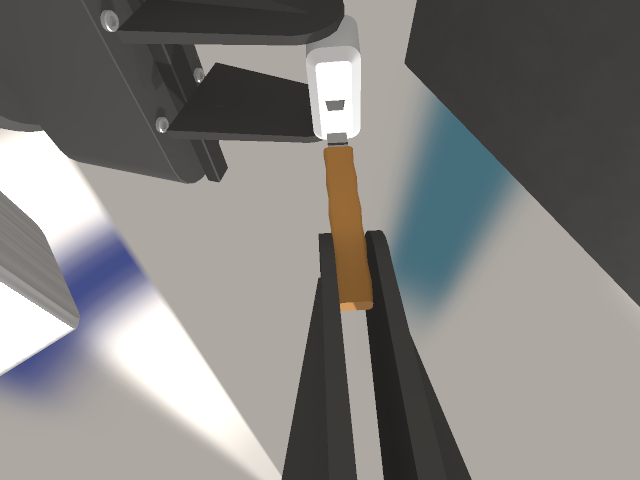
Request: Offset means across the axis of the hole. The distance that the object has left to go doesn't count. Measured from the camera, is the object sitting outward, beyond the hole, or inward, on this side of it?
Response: Inward

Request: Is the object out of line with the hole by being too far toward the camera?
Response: Yes

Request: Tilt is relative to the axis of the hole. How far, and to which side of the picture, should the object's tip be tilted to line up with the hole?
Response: 3° to the right

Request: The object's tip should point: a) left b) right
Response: b
